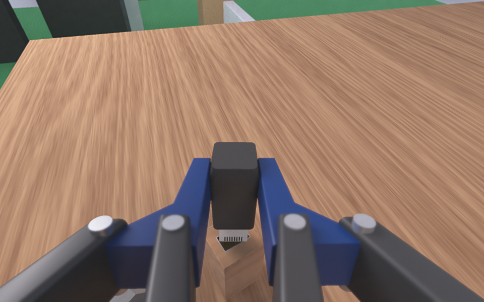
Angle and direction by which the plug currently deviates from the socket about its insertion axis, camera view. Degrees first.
32° clockwise
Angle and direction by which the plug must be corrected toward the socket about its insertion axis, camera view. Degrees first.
32° counterclockwise
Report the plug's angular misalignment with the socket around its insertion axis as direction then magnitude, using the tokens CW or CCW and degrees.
CW 32
